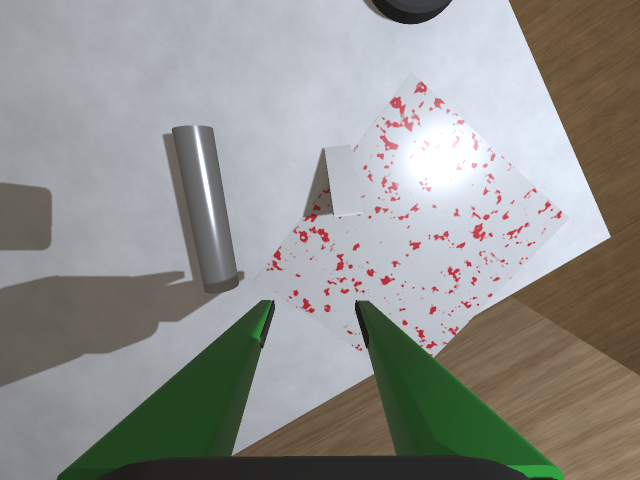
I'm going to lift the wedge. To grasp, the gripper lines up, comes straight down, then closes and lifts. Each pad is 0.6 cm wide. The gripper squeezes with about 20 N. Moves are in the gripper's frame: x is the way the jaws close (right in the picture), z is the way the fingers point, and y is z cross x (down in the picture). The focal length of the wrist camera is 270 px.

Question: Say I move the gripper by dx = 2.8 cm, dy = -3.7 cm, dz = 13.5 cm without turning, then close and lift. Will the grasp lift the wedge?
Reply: Yes
